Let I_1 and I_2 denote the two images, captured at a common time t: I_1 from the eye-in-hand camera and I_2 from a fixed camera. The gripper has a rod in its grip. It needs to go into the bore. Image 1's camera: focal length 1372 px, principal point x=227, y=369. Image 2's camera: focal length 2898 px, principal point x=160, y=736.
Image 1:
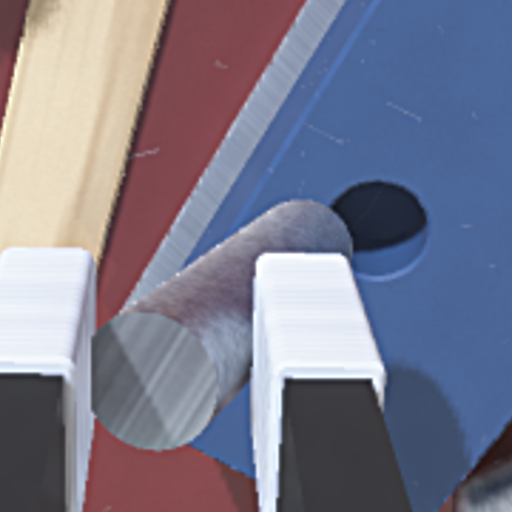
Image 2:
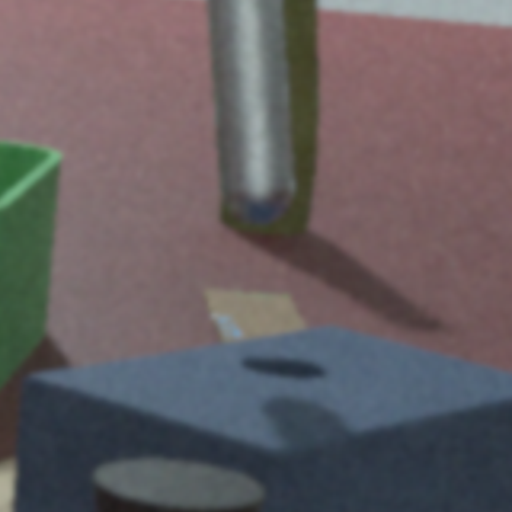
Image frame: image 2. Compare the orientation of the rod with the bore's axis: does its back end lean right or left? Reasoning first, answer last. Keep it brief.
Leading end at x=259, y=224
30 mm back along its center line: x=248, y=65
If it were straight, that would be at x=277, y=66
The difference has a component of 29.1 px left
At about 5.26 px/mm, that's 29.1 / 5.26 = 5.5 mm
Its back end leans asin(5.5 / 30) = 11° that way, so its leading end points right
Final answer: left

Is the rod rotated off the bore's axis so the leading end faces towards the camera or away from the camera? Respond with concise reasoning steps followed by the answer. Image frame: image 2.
If it were straight, the rod would be seen about 80° from end-on
It's seen about 93° from end-on
Its back end leans 93 - 80 = 13° away from the camera, so its leading end points towards the camera
Final answer: towards

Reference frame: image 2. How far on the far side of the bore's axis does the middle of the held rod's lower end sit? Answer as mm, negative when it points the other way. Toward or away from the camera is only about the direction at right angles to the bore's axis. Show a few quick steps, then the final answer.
Image 2: leading end at x=259, y=224, bore at x=285, y=367
Image 1: leading end at x=313, y=241, bore at x=376, y=231
Let g be the gap along the axis, d the offset away from image 2's camera, and s the offset to the right in image 2
s ≈ -8.0 mm
In image 2 it looks 26.6 mm out along the axis: 0.98 g + 0.22 d = 26.6
In image 1 it looks 1.5 mm out along the axis: 0.41 g - 0.91 d - 0.08 s = 1.5
Solving: g = 24.8 mm, d = 10.2 mm
Final answer: 10.2

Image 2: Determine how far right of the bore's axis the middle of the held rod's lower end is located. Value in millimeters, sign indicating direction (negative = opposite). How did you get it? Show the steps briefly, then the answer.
Leading end at x=259, y=224, bore at x=285, y=367
Gap along the axis ≈ 25.0 mm
Pushed straight in, it lands at x=245, y=351
Its miss has a component of 41.4 px left
Scale that way ≈ 5.16 px/mm
Offset = 41.4 / 5.16 = 8.0 mm
Final answer: -8.0
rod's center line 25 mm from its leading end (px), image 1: x=262, y=284
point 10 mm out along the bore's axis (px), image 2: x=291, y=316
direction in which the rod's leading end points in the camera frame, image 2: [0.07, 0.99, 0.12]
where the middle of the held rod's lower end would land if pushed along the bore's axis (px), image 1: x=320, y=175
